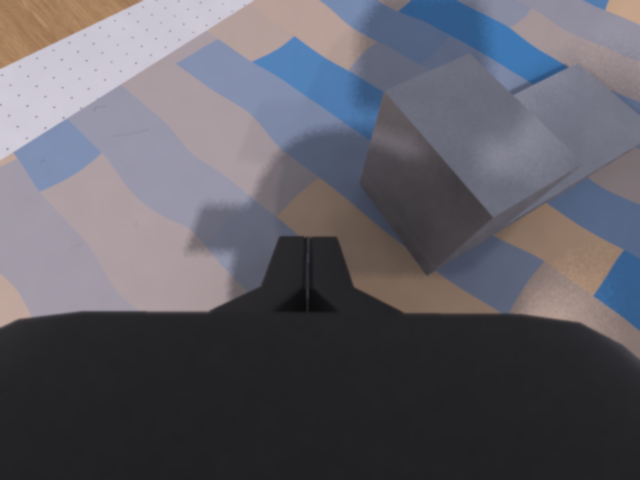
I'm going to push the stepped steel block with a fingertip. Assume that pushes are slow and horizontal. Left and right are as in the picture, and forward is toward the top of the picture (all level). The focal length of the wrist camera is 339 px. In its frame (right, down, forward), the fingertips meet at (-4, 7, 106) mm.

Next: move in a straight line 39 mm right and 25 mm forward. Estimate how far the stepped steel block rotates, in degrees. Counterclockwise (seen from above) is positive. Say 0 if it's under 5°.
0
